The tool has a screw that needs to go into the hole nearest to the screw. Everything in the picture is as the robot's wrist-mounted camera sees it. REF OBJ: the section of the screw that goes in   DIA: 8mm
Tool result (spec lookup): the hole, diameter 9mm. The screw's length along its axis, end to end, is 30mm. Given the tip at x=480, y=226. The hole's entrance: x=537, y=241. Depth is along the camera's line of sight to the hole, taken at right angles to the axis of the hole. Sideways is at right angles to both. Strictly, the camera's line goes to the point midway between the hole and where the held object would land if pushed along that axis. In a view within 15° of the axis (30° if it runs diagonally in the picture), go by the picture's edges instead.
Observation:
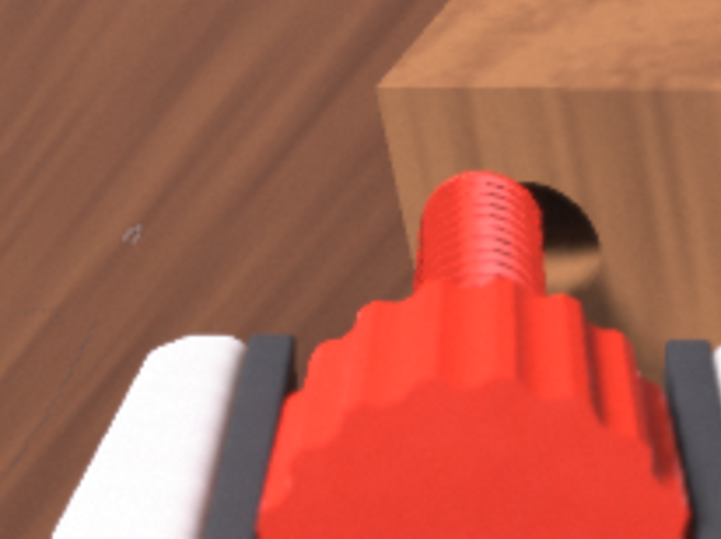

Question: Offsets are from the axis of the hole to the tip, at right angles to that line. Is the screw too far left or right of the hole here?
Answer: left
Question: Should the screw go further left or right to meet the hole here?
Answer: right
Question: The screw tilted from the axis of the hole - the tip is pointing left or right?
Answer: Left
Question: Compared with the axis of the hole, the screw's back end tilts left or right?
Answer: Right
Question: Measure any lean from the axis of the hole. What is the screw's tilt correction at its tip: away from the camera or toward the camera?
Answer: The tip needs 15.0° toward the camera.
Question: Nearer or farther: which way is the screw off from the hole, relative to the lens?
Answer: Nearer
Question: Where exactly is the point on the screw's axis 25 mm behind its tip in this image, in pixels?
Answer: x=476, y=504
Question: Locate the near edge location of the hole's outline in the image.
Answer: x=564, y=194
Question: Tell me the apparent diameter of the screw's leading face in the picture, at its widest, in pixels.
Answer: 120 px
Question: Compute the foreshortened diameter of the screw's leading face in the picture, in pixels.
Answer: 112 px
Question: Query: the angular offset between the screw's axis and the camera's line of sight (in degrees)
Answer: 28.5°
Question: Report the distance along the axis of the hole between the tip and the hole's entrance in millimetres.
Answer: 5.3 mm
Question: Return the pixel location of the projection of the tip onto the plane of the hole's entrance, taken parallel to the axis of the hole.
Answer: x=508, y=180
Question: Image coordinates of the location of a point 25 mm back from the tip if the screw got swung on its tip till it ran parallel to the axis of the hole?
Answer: x=296, y=531
